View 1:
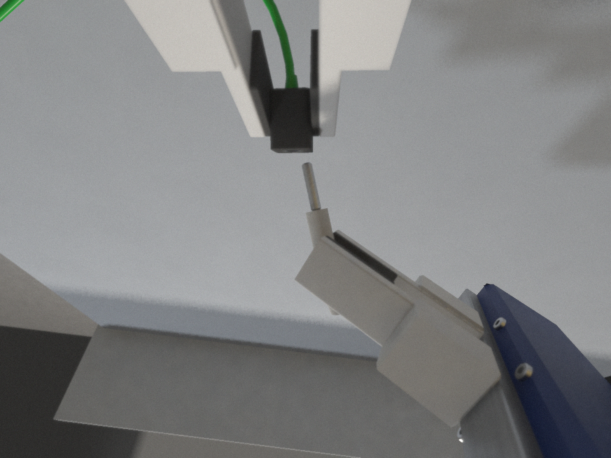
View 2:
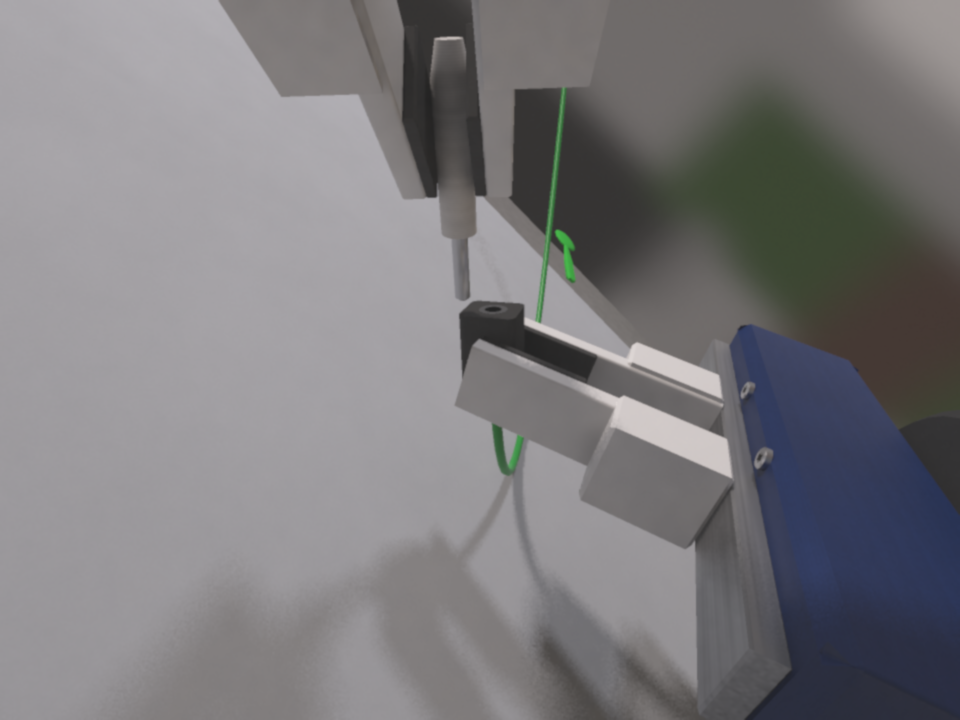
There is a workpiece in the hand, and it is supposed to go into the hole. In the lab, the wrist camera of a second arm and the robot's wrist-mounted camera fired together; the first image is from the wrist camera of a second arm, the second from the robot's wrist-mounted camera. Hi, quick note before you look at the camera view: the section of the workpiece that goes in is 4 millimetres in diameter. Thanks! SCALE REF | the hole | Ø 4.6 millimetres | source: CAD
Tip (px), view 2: (462, 298)
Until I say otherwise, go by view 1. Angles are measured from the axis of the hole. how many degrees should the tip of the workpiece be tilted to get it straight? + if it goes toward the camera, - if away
+5°
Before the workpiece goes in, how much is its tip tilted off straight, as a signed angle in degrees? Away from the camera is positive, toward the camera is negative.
+5°
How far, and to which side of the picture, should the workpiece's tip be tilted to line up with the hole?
12° to the right
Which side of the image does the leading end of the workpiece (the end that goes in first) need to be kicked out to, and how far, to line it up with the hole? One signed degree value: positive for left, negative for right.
-12°
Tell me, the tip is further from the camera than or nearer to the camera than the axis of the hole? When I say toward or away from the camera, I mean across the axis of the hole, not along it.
Further
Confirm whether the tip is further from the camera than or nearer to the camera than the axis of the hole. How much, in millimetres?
Further, 6.4 mm
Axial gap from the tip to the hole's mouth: 3.9 mm
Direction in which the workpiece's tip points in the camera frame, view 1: [-0.21, -0.98, -0.03]
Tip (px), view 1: (306, 163)
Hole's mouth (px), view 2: (493, 309)
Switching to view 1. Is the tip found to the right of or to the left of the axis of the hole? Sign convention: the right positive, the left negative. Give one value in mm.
4.9
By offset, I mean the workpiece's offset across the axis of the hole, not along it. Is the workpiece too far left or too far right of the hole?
right
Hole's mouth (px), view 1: (292, 150)
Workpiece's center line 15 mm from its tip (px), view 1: (314, 202)
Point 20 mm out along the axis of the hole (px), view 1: (293, 207)
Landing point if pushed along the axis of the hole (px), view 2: (463, 312)
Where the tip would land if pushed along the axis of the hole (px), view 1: (306, 152)
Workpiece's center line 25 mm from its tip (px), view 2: (457, 203)
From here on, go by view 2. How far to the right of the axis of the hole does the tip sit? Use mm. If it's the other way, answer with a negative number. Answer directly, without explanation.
-7.9
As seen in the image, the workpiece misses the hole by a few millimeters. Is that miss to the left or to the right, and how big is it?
To the left, 7.9 mm
